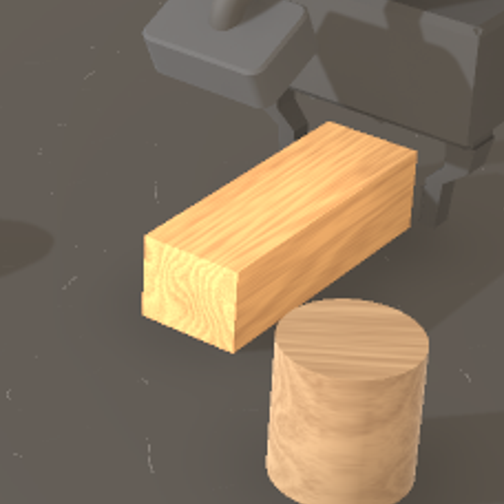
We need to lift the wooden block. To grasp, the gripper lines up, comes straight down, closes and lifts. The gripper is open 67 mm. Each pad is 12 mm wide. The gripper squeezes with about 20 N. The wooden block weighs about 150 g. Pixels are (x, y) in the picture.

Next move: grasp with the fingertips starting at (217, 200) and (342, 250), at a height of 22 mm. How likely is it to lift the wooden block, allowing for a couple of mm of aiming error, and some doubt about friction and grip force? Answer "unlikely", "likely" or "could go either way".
likely
